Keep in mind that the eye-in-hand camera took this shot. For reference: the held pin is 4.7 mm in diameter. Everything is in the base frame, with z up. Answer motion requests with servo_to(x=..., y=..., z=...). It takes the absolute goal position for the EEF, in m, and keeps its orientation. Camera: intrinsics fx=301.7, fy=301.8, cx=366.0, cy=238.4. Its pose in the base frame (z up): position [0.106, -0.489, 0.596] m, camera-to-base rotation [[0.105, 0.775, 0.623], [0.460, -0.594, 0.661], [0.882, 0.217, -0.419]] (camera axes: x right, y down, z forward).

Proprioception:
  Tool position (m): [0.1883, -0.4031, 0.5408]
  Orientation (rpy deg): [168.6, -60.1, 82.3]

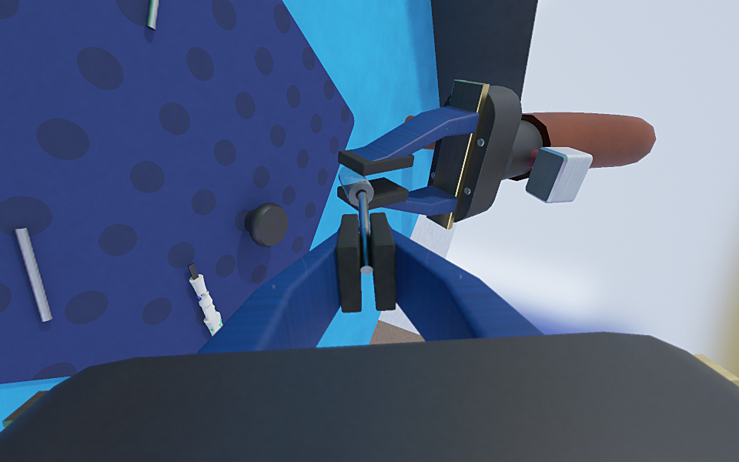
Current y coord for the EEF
-0.4031 m
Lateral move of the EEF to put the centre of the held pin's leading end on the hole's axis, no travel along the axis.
servo_to(x=0.1897, y=-0.4031, z=0.5408)
